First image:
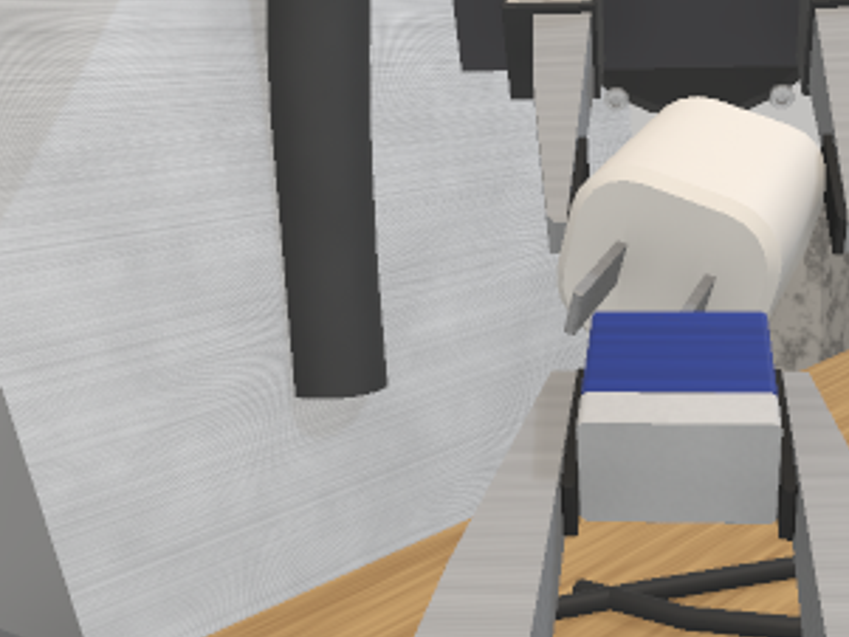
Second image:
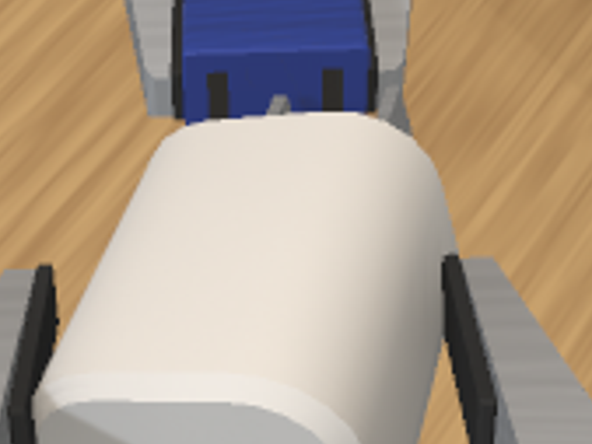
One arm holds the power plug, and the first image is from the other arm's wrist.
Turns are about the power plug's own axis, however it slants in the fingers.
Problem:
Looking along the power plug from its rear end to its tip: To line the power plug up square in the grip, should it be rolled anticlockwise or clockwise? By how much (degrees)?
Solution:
15° clockwise

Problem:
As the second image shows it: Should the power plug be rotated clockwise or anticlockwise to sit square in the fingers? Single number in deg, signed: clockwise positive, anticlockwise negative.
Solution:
+15

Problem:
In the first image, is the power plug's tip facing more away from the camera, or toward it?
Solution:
toward
